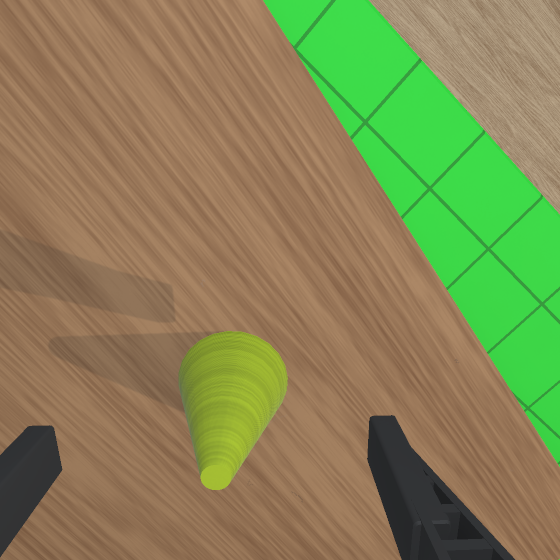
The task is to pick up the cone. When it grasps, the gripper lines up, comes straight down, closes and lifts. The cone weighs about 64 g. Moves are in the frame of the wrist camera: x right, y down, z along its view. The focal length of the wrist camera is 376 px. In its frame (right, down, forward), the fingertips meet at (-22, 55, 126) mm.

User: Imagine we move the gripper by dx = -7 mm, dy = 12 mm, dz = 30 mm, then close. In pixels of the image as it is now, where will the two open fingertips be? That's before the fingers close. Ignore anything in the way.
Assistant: (85, 444) and (335, 437)

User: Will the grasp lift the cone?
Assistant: Yes
